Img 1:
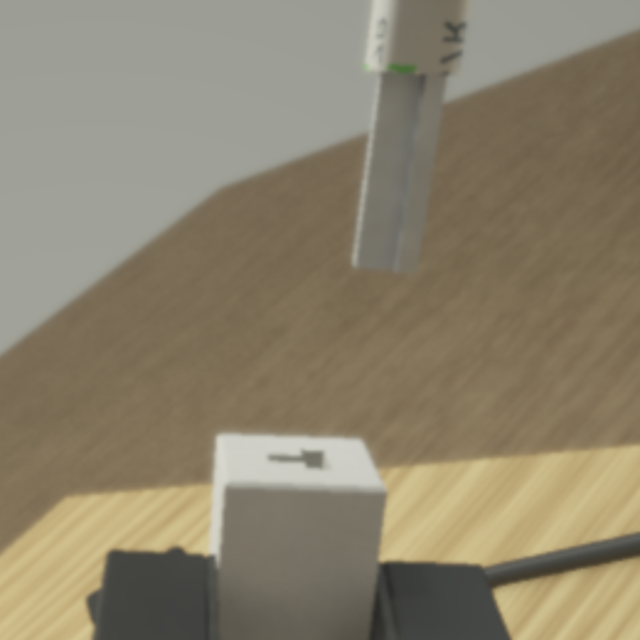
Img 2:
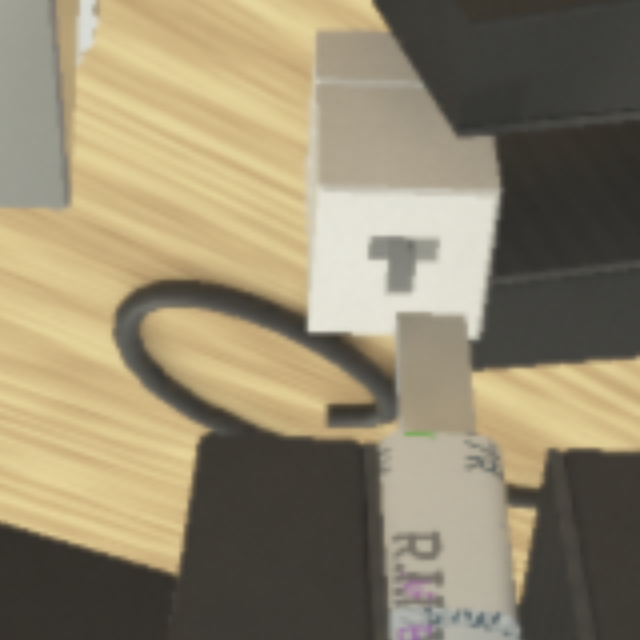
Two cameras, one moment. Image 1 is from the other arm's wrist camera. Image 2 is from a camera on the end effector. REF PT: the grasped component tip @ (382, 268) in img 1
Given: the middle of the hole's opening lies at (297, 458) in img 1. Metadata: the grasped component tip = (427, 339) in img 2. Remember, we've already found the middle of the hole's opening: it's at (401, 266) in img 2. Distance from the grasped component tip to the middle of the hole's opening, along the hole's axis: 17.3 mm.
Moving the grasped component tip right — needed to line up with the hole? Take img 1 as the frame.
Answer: No

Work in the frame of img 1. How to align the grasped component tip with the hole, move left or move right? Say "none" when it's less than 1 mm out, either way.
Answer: Left

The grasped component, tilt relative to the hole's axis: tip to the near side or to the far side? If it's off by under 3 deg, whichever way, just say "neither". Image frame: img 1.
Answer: neither
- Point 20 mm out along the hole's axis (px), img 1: (319, 231)
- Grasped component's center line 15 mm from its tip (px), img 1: (410, 75)
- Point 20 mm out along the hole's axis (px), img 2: (413, 423)
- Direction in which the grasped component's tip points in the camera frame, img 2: [0.09, -0.63, 0.78]
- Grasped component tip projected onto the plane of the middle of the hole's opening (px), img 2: (415, 207)
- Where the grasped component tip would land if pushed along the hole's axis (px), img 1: (359, 463)

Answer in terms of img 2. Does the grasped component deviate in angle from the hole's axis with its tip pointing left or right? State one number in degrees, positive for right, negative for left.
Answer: 1

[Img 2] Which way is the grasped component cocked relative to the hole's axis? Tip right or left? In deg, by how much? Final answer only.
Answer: Right, 1 deg

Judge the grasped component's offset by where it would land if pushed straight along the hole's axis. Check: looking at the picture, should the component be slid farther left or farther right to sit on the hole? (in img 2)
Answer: Farther left

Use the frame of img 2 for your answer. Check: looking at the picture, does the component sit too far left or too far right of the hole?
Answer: Too far right
